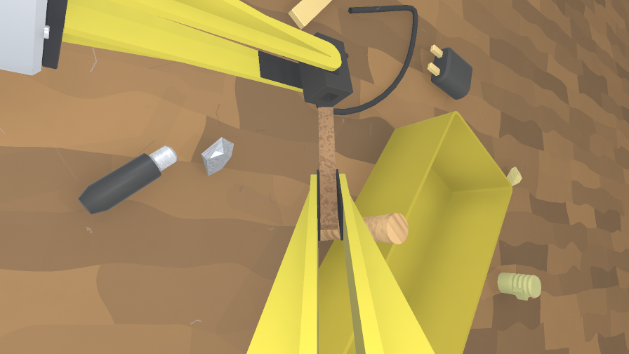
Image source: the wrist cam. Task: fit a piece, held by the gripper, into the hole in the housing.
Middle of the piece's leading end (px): (325, 111)
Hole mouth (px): (329, 97)
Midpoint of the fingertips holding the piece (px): (327, 184)
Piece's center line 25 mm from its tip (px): (326, 151)
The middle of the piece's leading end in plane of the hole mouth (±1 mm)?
No
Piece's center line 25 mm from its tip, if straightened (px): (332, 154)
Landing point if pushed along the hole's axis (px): (322, 92)
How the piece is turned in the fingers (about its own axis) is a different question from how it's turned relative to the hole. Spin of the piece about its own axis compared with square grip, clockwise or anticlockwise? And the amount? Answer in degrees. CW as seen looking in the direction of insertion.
Unclear from this view: probably between 15° clockwise and 17° anticlockwise. A closer look or another angle would help.
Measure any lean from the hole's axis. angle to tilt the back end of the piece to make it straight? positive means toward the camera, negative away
-10°
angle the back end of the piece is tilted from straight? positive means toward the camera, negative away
+10°
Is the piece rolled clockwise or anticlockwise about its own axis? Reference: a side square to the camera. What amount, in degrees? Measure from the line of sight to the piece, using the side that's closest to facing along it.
Unclear from this view: somewhere between 25° clockwise and 6° anticlockwise. I'd look again from closer, or from another side.
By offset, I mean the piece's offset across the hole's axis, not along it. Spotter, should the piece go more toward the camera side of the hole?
No
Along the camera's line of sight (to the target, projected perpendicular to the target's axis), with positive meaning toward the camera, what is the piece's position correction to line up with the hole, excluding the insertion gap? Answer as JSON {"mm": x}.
{"mm": -7}
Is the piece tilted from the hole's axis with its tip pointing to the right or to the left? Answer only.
Right
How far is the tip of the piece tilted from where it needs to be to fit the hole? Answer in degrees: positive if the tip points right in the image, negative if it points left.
+7°
